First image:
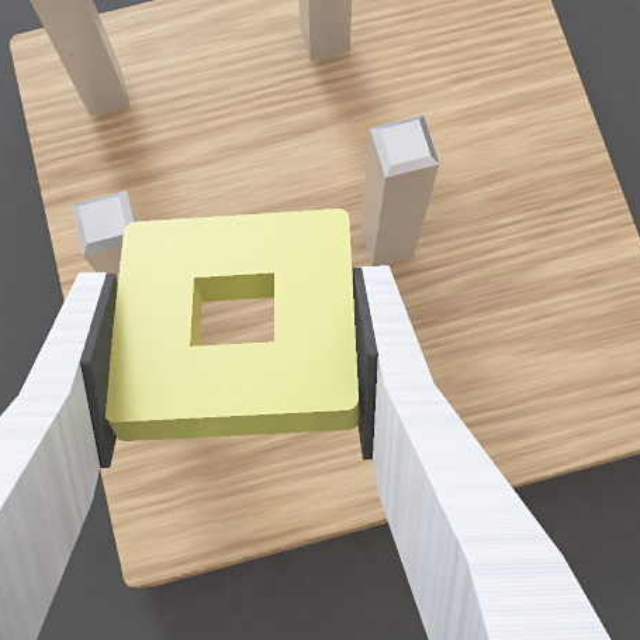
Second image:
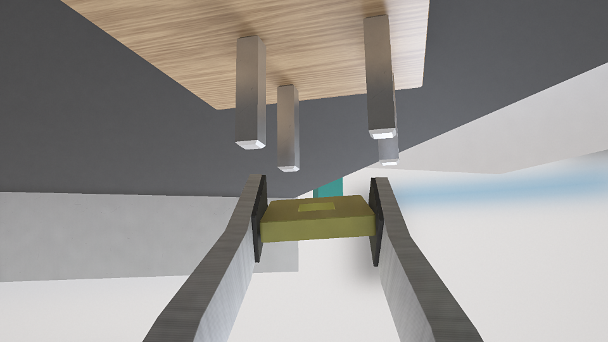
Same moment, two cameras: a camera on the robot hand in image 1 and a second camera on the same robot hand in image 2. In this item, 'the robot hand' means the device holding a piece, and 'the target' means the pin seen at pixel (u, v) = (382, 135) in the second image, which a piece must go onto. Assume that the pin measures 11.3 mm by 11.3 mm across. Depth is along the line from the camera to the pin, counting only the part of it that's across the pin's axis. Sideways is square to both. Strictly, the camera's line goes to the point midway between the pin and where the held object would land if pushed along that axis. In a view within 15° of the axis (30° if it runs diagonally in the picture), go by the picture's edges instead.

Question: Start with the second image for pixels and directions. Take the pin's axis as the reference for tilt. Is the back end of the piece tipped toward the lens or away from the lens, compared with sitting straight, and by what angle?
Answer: Away from the lens, 17°
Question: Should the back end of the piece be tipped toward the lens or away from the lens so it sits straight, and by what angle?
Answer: Toward the lens, 17°
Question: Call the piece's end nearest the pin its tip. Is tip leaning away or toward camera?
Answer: toward
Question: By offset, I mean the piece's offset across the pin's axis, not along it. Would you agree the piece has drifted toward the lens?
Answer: Yes
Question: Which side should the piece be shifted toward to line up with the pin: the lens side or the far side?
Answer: the far side
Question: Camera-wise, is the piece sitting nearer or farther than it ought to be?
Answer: nearer
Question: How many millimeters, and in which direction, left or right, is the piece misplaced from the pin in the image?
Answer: 26.2 mm, left
